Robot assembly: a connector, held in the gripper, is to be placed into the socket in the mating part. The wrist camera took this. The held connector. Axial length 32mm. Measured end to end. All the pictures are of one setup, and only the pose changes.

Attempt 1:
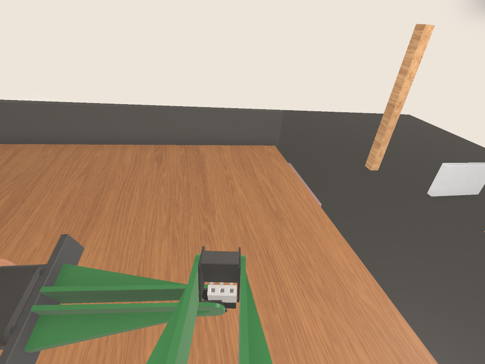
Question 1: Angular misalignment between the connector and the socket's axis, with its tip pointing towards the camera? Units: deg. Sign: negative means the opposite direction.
0
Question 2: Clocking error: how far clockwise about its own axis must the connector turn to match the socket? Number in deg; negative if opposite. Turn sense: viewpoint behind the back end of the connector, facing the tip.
0
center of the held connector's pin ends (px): [221, 284]
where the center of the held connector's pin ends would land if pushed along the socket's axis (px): [222, 290]

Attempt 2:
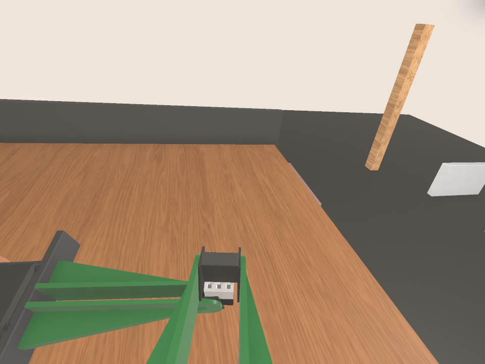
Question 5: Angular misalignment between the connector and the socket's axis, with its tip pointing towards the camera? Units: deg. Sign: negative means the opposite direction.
-2
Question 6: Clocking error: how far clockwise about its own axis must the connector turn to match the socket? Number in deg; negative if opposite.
0
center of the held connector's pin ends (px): [221, 283]
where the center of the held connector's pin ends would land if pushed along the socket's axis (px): [221, 286]

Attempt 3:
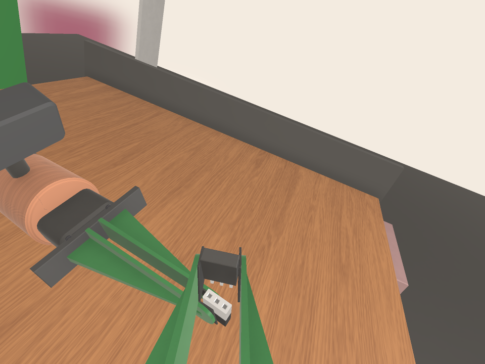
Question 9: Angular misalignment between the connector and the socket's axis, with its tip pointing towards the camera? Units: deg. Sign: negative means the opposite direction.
-2
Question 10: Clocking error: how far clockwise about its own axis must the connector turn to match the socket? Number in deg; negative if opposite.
21
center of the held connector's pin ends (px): [221, 284]
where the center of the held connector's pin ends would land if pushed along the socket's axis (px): [221, 292]

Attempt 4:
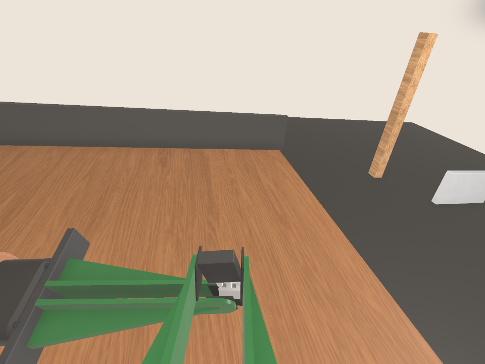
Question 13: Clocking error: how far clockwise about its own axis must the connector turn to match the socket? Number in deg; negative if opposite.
1
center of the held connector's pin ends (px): [229, 284]
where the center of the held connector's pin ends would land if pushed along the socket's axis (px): [229, 285]

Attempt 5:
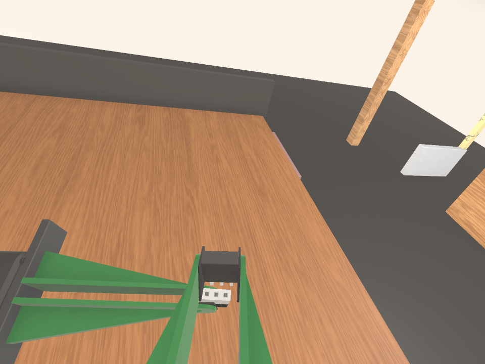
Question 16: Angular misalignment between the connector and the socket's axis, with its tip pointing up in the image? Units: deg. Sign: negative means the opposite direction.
-8
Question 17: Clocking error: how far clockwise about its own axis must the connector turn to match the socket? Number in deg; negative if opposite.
0
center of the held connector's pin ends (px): [221, 284]
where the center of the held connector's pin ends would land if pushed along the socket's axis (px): [220, 288]

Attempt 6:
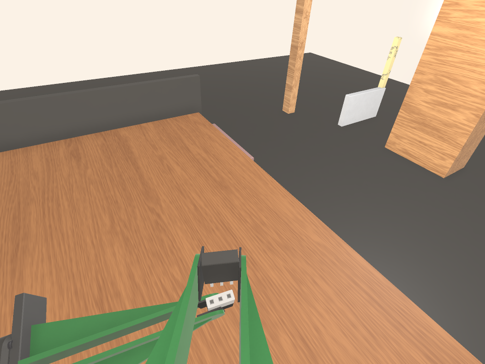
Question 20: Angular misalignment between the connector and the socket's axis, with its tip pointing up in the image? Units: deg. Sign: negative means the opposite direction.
-7
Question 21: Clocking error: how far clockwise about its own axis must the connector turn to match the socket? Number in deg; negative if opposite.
-12
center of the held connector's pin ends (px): [221, 284]
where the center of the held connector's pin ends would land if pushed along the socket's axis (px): [221, 291]

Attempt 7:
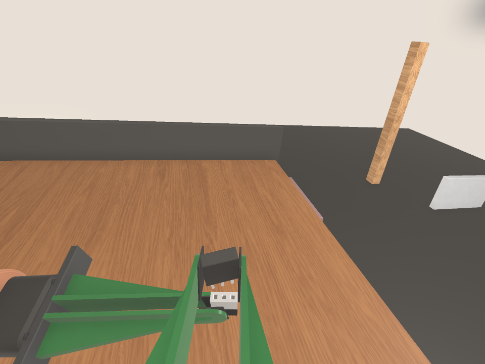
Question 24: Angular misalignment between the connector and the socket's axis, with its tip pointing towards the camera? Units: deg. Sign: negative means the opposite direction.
-2
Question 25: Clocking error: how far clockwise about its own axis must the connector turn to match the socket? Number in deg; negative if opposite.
16
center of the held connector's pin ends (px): [222, 284]
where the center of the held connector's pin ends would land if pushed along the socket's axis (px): [223, 299]

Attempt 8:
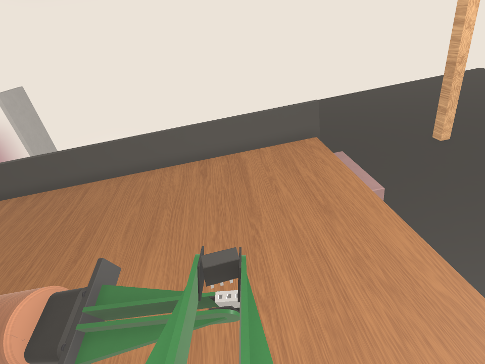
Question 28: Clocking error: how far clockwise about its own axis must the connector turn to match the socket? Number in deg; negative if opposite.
17
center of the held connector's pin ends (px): [221, 284]
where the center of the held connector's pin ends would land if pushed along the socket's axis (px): [227, 291]
